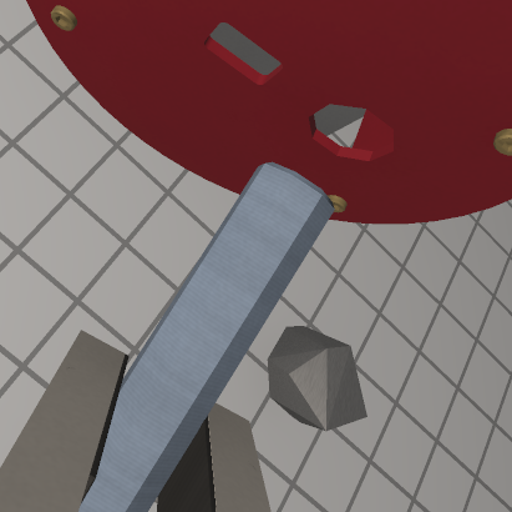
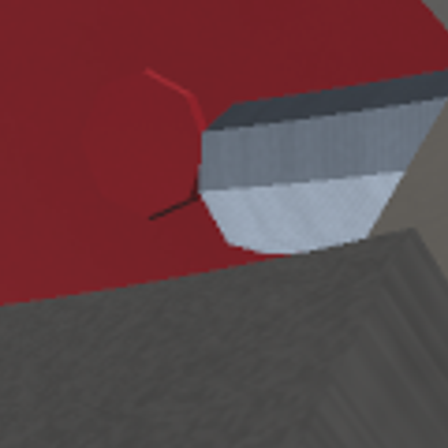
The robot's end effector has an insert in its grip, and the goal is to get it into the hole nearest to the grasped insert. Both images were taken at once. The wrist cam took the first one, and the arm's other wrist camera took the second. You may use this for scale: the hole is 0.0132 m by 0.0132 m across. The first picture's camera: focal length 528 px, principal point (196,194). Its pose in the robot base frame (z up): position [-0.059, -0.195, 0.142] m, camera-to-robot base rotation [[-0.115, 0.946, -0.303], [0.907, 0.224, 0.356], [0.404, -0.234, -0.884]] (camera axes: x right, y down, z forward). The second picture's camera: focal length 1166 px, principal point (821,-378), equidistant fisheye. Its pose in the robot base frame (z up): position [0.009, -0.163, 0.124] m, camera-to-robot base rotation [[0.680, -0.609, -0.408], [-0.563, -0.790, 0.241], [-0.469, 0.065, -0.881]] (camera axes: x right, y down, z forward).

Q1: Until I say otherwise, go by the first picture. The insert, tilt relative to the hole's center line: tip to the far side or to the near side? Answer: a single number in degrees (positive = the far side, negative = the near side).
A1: -17

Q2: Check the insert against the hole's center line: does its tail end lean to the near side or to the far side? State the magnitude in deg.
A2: Far side, 17°

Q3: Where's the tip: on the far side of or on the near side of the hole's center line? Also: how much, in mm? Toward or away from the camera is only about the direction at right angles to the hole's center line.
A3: Far side, 0.5 mm

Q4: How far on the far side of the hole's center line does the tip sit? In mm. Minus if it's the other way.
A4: 0.5

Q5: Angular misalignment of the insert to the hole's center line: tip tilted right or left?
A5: Right

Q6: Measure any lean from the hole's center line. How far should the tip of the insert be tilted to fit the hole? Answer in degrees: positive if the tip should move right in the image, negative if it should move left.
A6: -10°

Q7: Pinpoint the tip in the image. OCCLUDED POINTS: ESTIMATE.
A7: (298,182)

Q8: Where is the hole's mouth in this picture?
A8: (350,134)

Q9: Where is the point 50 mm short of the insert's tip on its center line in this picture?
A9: (118,469)

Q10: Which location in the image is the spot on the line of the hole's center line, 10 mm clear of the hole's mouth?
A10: (331,185)

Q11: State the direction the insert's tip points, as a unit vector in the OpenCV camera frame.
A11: [0.54, -0.84, 0.08]

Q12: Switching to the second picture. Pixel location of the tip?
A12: (243,180)

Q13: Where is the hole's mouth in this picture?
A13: (149,144)

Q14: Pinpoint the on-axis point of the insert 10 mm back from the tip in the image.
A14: (331,171)

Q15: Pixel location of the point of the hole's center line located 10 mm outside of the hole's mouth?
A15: (195,147)

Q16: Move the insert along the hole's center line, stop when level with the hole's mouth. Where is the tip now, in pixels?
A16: (187,175)

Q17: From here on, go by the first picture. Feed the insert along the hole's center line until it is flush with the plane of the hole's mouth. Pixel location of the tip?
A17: (321,125)

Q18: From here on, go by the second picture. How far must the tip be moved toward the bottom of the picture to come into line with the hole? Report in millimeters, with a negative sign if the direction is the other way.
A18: -2.7
